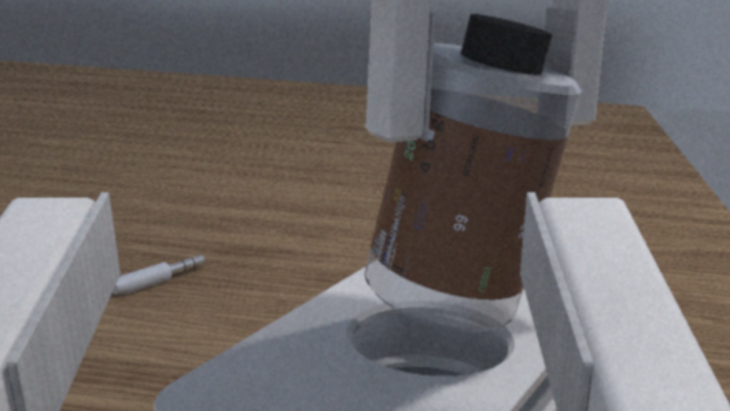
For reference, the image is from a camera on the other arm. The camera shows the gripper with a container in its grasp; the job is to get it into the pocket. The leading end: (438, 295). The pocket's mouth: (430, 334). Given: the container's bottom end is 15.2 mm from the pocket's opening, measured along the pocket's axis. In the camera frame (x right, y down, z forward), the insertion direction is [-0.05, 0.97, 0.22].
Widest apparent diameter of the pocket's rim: 157 px
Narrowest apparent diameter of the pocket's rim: 69 px
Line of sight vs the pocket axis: 65°
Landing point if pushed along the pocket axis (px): (435, 340)

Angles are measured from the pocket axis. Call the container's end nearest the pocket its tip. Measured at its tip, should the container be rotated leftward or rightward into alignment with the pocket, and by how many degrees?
Rightward, 10°

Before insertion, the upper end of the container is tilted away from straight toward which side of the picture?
Right

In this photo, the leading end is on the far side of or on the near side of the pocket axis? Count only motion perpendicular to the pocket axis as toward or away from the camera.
Near side

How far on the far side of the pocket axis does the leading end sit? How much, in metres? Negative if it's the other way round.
-0.0034

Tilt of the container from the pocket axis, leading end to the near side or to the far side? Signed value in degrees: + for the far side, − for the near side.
0

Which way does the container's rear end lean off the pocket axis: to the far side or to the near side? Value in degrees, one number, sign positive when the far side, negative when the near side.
0
